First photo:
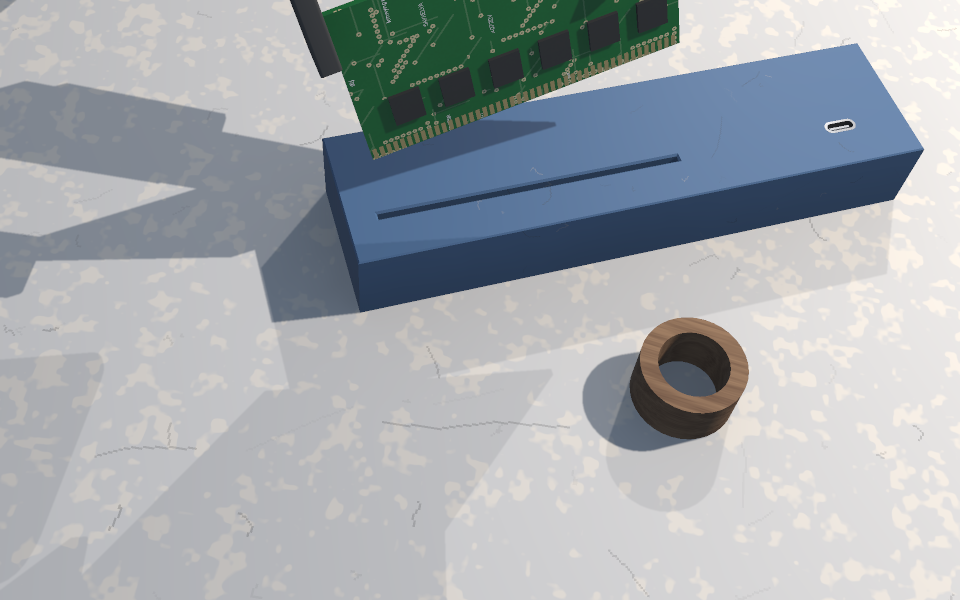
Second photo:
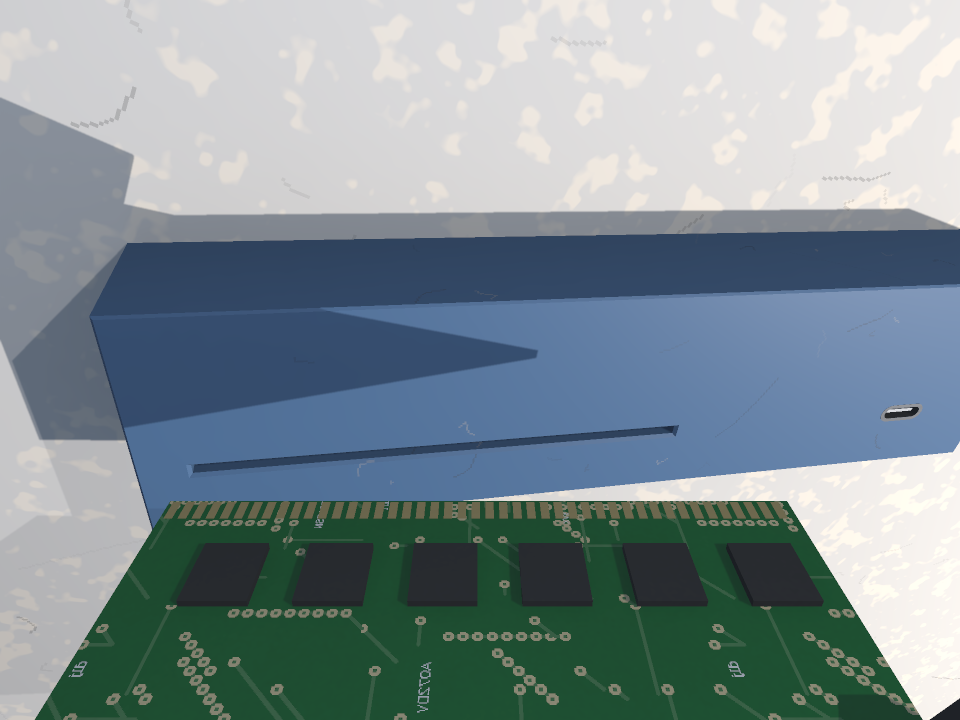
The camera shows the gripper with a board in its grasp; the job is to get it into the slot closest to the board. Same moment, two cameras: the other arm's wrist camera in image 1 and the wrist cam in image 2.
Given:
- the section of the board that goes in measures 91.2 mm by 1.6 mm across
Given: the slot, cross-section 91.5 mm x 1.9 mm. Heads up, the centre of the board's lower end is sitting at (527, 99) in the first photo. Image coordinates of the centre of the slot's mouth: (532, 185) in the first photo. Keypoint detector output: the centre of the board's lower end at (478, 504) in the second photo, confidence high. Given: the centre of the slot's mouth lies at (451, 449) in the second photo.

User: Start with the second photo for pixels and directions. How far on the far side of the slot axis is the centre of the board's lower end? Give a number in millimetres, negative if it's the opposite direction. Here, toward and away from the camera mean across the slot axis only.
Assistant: -11

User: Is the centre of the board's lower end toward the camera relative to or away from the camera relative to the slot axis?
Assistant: toward

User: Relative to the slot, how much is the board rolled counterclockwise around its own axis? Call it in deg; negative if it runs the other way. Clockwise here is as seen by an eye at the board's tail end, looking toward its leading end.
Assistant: 4

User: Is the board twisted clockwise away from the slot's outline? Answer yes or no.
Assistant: No

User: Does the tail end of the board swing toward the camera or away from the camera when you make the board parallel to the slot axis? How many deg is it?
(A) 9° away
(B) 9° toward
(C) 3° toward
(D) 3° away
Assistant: A

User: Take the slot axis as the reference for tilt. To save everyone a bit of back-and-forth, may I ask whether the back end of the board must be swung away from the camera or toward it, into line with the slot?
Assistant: Away

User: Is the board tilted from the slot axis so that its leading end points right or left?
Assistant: right

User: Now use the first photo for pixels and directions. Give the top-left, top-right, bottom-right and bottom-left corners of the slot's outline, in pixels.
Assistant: (383, 211), (670, 156), (673, 161), (385, 217)

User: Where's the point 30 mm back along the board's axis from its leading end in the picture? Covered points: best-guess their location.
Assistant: (511, 15)

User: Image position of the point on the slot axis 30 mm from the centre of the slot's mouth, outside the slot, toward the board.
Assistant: (544, 116)

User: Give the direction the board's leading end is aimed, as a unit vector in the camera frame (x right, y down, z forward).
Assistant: [0.16, 0.57, 0.81]

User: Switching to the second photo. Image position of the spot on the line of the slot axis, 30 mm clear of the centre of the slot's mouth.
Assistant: (484, 582)

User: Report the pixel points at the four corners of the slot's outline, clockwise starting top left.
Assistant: (202, 466), (666, 428), (664, 435), (204, 474)

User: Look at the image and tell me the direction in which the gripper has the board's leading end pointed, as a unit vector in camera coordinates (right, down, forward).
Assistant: [0.00, -0.47, 0.88]

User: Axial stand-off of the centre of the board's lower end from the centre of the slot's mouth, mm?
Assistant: 25 mm

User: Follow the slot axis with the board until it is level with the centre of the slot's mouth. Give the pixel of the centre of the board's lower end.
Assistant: (451, 402)

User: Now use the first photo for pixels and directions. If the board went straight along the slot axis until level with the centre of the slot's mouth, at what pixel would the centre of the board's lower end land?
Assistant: (518, 156)

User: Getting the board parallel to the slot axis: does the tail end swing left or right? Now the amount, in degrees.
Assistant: right, 14°

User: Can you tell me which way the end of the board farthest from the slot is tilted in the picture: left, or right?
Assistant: Left
